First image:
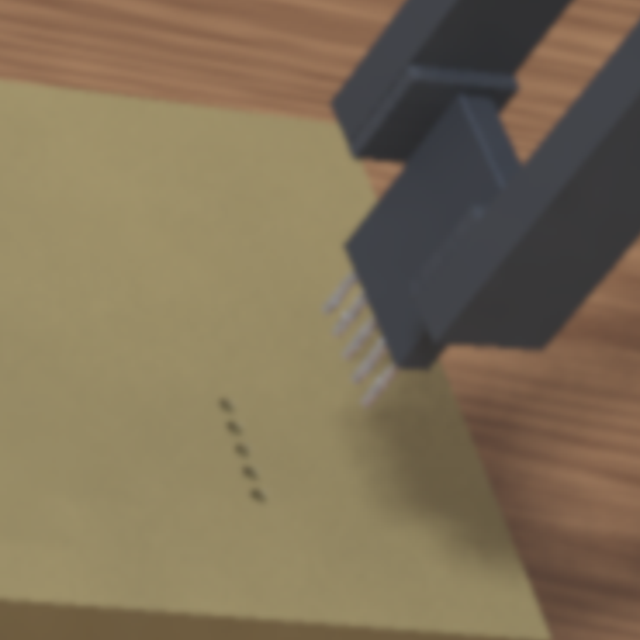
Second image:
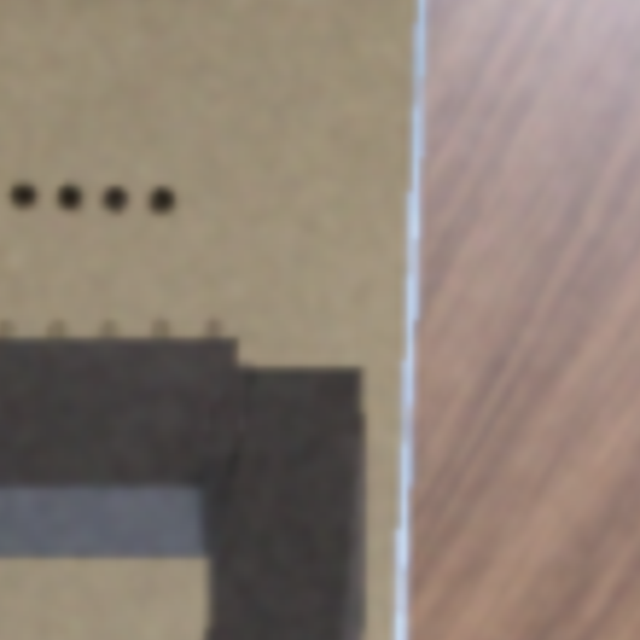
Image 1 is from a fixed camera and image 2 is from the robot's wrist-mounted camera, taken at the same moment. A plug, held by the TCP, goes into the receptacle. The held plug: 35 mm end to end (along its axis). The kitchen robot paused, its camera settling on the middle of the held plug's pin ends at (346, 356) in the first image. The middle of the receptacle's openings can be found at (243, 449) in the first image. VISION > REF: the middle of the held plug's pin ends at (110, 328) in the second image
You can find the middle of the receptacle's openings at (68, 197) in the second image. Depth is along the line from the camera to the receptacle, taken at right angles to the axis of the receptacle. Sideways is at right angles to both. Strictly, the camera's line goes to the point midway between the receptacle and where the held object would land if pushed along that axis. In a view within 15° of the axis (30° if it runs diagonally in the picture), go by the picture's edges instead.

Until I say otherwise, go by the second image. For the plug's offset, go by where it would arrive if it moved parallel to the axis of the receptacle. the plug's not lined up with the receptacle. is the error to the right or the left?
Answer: to the right
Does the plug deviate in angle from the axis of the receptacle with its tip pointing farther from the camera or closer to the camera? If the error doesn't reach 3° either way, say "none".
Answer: none
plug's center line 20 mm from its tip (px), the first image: (434, 245)
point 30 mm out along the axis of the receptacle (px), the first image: (367, 292)
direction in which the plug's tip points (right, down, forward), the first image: [-0.33, 0.59, 0.74]
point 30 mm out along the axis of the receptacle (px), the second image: (11, 317)
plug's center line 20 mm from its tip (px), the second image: (73, 430)
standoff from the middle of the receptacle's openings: 25 mm
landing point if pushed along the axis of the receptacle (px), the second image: (146, 226)
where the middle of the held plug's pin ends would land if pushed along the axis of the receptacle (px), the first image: (242, 486)
